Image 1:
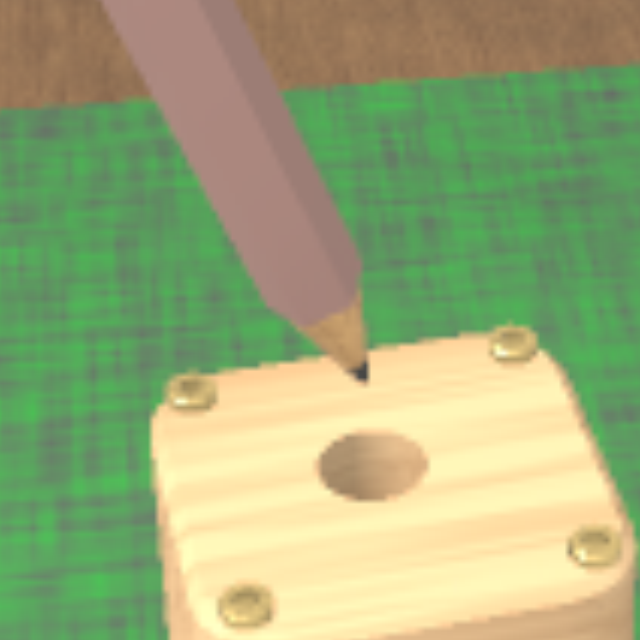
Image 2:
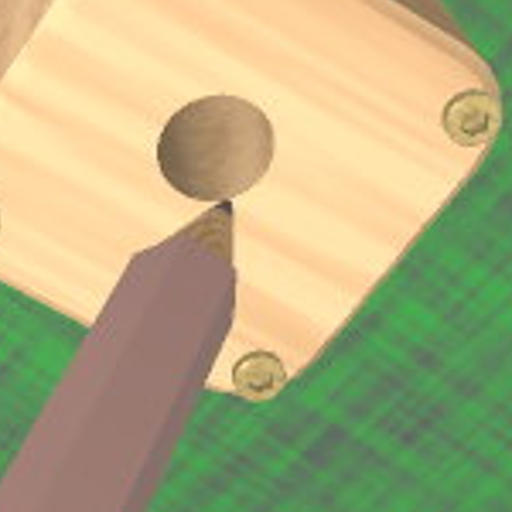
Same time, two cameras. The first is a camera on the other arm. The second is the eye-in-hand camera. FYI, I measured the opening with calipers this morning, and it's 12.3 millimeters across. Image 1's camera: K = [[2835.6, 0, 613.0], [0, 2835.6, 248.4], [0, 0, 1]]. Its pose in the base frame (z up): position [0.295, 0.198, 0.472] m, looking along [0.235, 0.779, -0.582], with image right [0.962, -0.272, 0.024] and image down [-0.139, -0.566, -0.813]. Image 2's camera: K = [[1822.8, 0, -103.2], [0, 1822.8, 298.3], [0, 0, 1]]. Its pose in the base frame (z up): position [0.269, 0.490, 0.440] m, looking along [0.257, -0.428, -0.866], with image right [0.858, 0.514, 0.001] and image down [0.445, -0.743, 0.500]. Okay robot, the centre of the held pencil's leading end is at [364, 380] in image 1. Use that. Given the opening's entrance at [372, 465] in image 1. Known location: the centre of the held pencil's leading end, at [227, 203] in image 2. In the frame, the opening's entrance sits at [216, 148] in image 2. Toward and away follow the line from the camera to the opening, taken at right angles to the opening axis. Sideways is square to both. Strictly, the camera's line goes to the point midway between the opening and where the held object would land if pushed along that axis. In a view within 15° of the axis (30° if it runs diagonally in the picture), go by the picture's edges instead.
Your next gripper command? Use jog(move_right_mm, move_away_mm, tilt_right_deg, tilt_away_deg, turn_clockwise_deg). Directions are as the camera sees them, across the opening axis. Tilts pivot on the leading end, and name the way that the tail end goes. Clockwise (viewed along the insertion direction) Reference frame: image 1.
jog(0.6, 0.6, 16, 15, 0)
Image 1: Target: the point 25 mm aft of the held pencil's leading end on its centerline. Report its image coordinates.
[293, 242]
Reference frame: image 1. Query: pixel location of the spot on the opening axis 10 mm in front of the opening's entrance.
[370, 394]
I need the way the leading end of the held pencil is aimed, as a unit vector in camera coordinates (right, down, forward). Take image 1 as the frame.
[0.22, 0.60, 0.77]
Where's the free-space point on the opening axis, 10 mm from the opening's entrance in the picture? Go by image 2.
[231, 192]
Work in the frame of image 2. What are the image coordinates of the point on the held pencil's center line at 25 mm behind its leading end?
[162, 327]
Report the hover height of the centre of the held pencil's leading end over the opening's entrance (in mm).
12.5
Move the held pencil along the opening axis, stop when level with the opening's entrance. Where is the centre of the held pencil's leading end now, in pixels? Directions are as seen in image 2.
[208, 149]
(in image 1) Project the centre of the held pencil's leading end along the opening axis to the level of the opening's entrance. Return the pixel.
[367, 468]
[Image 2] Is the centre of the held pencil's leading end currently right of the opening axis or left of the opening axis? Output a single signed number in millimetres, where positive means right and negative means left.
-0.8
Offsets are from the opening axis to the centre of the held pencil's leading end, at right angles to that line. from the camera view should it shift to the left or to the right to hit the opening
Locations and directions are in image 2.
to the right
